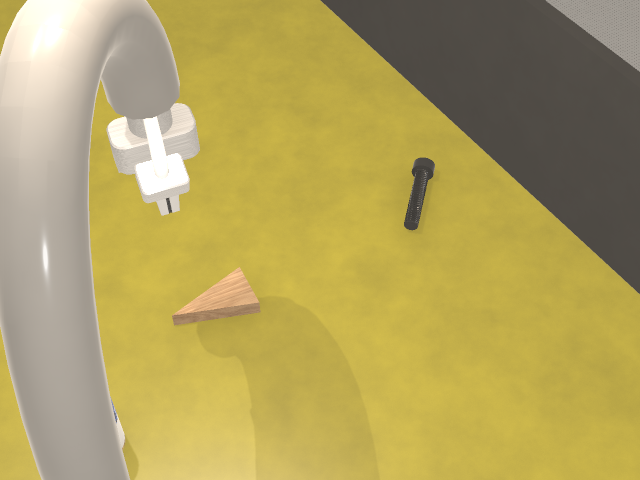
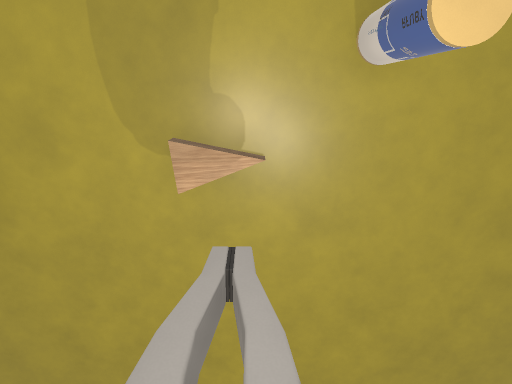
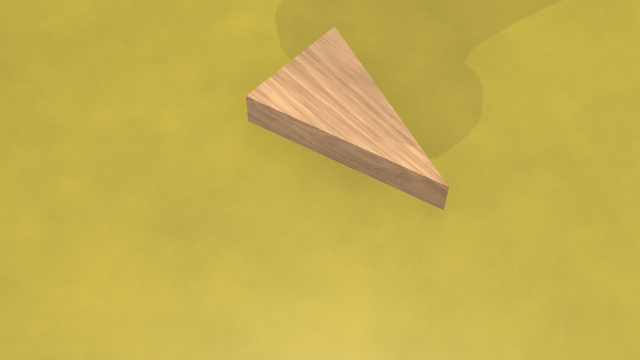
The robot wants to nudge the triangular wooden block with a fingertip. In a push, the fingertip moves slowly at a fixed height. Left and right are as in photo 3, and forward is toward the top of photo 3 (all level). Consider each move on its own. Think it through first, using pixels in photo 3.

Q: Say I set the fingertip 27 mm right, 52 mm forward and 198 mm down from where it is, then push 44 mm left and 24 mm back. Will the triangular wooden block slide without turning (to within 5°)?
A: Center of mass: (340, 113)
Path: (434, 100) to (350, 138)
Looking along the push, its line passes 12 mm left of the center of mass.
Pushing on the left turns it clockwise.
Answer: No.

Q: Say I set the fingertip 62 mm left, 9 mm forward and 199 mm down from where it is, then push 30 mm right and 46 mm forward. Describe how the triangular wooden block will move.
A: Center of mass: (340, 113)
Path: (260, 171) to (321, 96)
Looking along the push, its line passes 17 mm left of the center of mass.
Pushing on the left turns it clockwise.
Answer: It slides, and turns clockwise by about 40° (seen from above).

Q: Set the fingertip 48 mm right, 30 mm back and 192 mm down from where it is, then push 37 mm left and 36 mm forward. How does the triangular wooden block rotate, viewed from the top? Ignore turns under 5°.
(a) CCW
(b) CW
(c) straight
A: Center of mass: (340, 113)
Path: (489, 234) to (408, 168)
The line of the push goes through the center of mass.
That leaves almost no lever to turn it.
Answer: c
